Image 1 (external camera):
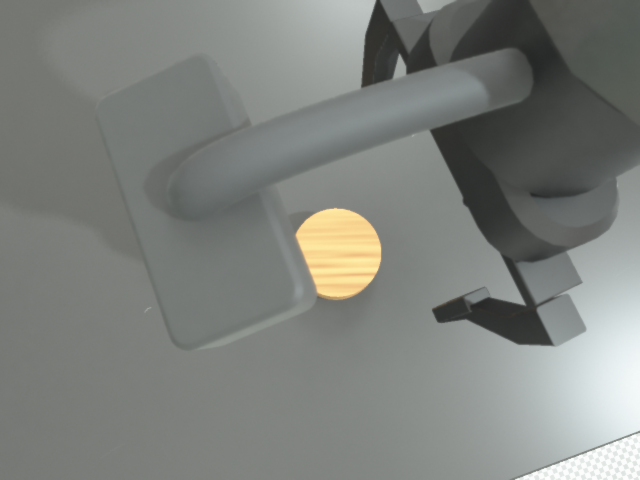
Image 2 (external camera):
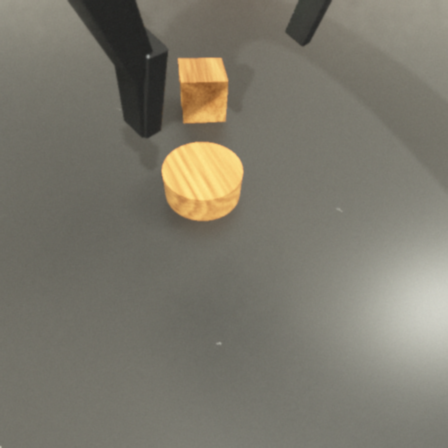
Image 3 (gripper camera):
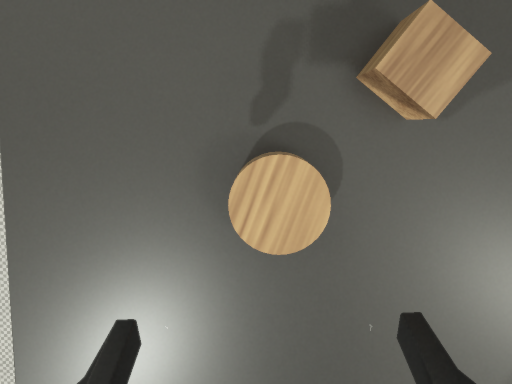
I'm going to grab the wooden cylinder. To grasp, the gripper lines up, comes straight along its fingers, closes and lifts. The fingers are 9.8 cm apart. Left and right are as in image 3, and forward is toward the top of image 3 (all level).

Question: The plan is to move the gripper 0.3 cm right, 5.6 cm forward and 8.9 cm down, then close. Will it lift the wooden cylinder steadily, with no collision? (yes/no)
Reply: no

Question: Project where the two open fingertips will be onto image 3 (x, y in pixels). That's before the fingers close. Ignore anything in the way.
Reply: [187, 162] and [356, 157]

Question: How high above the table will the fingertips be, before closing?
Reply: 2.3 cm

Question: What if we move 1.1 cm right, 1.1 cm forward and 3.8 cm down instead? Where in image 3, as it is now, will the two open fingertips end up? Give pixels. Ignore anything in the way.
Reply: [186, 268] and [394, 263]

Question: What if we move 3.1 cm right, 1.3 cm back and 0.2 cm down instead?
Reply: [222, 359] and [475, 354]

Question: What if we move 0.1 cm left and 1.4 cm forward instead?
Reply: [135, 296] and [398, 289]

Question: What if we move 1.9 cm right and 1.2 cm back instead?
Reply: [191, 359] and [447, 354]

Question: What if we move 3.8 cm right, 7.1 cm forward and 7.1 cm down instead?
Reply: [245, 137] and [432, 130]

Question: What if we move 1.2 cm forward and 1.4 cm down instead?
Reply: [148, 285] and [387, 279]

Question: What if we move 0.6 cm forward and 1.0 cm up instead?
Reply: [130, 329] and [408, 322]
